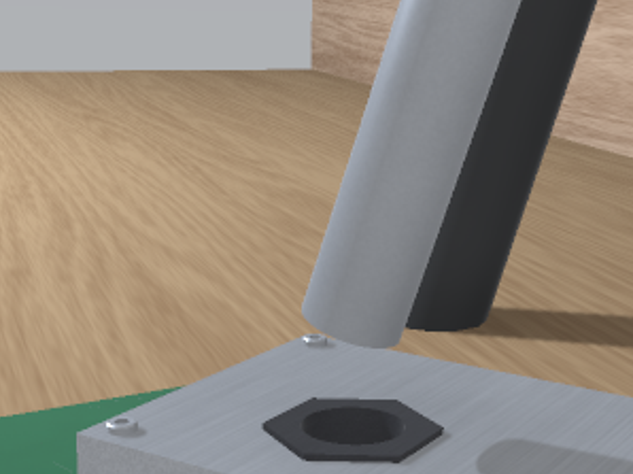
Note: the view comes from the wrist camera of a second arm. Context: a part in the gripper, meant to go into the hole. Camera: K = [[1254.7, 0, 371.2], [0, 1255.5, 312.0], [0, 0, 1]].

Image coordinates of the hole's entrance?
[353, 425]
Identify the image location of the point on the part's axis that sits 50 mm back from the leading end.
[444, 48]
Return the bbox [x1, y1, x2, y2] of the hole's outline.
[300, 407, 405, 444]
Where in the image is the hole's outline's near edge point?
[352, 444]
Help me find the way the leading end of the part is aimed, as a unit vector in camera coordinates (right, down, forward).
[-0.31, 0.89, 0.35]
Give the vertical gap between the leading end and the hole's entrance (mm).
17.2 mm
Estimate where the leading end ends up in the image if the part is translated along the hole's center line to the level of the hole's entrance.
[349, 416]
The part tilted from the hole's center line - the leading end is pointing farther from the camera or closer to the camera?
farther
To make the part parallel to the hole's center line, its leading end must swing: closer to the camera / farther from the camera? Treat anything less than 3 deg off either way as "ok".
closer
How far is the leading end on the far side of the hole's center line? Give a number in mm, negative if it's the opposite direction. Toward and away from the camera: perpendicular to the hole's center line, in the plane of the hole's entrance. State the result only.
+4.5
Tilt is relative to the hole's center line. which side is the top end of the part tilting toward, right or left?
right
